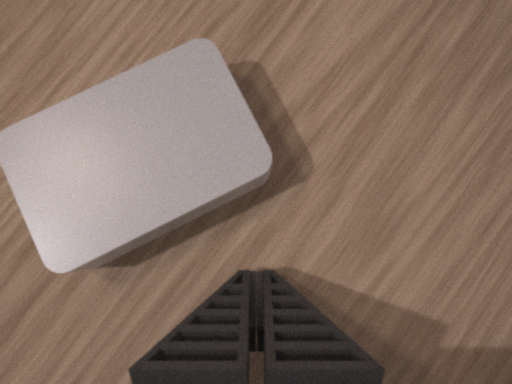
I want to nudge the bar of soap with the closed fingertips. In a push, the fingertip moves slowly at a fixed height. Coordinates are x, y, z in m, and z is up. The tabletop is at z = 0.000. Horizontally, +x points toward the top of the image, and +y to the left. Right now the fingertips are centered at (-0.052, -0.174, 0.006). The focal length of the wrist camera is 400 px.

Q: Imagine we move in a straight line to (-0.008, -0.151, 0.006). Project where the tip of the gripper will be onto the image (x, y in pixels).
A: (193, 163)

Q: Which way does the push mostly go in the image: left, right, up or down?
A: up

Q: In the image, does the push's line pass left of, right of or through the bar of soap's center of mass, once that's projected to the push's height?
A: Right of it

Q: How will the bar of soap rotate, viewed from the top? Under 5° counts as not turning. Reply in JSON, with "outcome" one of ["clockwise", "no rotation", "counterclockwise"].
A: {"outcome": "counterclockwise"}

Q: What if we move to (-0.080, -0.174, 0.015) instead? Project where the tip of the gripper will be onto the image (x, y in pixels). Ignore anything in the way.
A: (256, 370)

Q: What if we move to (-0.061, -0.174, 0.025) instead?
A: (256, 315)
